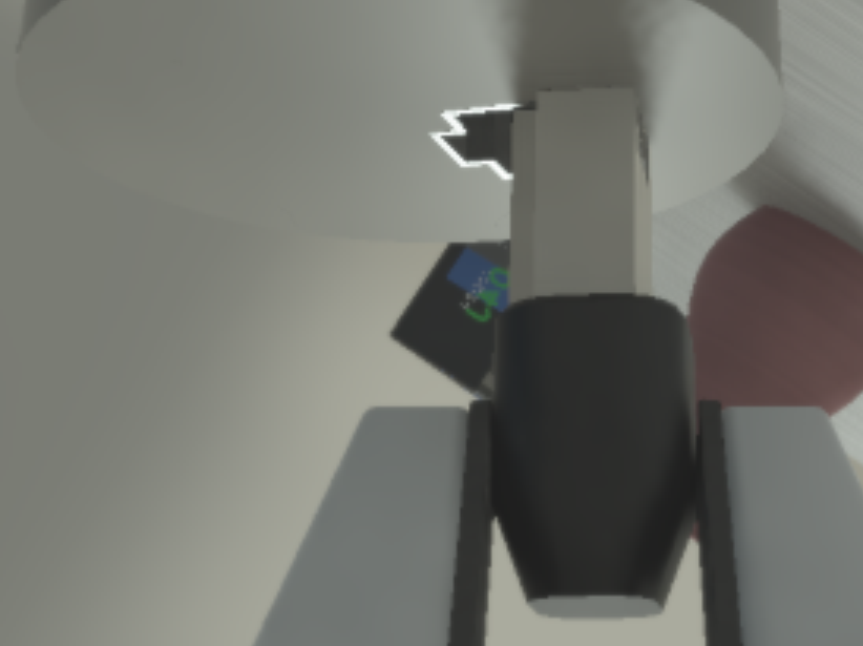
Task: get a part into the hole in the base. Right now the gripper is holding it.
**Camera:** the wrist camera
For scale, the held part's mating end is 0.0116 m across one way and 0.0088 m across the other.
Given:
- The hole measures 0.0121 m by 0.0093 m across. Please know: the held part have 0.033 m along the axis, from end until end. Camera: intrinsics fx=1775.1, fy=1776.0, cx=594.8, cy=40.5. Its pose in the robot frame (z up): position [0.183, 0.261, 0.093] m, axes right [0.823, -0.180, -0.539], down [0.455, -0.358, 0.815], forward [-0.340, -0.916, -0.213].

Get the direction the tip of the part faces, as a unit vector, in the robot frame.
[-0.56, -0.08, -0.83]

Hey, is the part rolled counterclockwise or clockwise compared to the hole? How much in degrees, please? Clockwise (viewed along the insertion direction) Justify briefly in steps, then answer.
Across its tip, its midline runs from (534, 122) to (658, 115)
Matched to the hole, that would run from (536, 126) to (656, 111)
So it's rolled about 9° clockwise
Answer: Clockwise, 9 degrees

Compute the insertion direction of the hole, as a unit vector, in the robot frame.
[-0.56, -0.08, -0.83]

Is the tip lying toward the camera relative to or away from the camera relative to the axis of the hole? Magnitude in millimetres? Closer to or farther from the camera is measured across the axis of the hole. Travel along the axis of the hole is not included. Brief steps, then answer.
Tip at (595, 119), hole at (526, 140)
Gap along the axis ≈ 0.1 mm
Pushed straight in, it lands at (595, 117)
Its miss has a component of 24.1 px toward the camera
Scale that way ≈ 5.45 px/mm
Offset = 24.1 / 5.45 = 4.4 mm
Answer: Toward, 4.4 mm

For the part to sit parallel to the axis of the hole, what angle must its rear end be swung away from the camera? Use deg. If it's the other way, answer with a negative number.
0

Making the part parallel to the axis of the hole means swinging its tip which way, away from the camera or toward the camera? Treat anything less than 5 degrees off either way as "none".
none
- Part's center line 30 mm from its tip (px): (595, 556)
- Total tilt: 0 degrees
